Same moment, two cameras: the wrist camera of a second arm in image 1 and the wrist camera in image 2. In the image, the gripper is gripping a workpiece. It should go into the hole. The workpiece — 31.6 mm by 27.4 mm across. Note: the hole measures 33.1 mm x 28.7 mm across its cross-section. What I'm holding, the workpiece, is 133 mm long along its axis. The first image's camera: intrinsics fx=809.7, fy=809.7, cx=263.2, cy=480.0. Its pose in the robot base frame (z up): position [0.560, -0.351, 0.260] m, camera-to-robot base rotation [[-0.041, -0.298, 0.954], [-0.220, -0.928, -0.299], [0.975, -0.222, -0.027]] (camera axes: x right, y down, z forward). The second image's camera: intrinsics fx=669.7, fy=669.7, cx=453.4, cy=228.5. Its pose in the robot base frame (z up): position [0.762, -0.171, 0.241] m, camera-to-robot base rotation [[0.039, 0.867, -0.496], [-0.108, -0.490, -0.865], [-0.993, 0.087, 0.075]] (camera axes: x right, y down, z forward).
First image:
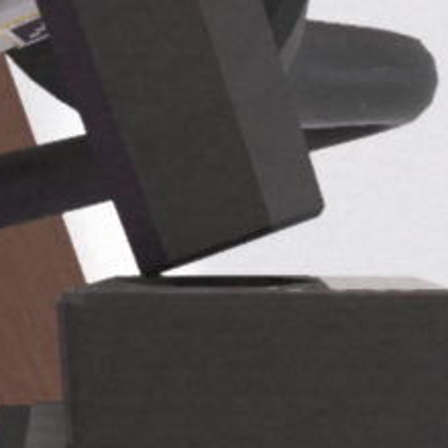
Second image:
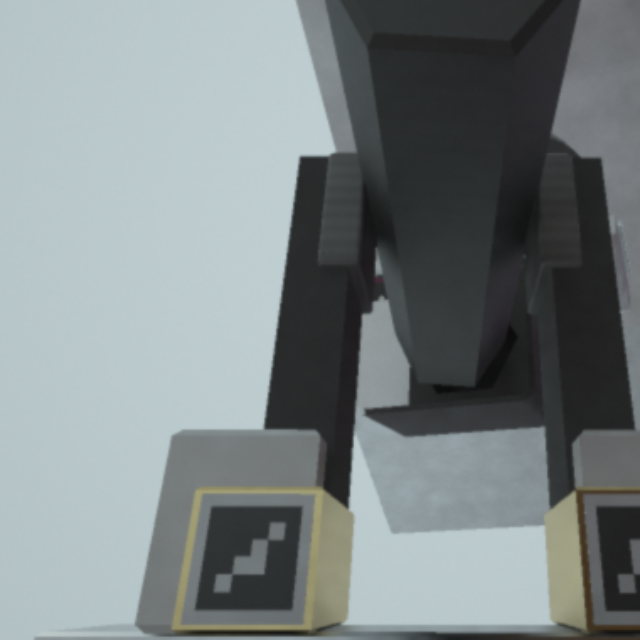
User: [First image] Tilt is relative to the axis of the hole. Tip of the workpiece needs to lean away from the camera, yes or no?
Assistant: Yes
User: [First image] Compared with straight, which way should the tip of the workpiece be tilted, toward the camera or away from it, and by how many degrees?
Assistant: Away from the camera, 2°
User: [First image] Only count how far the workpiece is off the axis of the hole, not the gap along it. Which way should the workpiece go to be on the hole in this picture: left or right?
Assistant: left
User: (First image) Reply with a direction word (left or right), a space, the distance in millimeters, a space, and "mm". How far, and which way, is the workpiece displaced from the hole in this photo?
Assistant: right 2.6 mm
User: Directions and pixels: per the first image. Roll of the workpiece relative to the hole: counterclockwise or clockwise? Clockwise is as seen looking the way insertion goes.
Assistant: Clockwise
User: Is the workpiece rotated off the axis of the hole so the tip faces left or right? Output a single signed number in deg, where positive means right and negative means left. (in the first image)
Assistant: +20
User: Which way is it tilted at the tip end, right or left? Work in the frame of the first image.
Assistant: right
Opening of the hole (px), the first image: (217, 280)
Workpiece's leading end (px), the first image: (233, 248)
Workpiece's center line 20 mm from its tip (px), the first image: (188, 119)
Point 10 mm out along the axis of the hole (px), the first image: (216, 215)
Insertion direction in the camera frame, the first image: [-0.01, 0.95, 0.30]
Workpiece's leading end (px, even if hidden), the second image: (449, 339)
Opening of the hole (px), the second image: (463, 343)
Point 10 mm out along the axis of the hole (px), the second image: (452, 331)
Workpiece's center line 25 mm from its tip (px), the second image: (449, 306)
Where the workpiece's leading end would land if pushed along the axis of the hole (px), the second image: (455, 344)
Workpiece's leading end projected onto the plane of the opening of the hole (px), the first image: (233, 280)
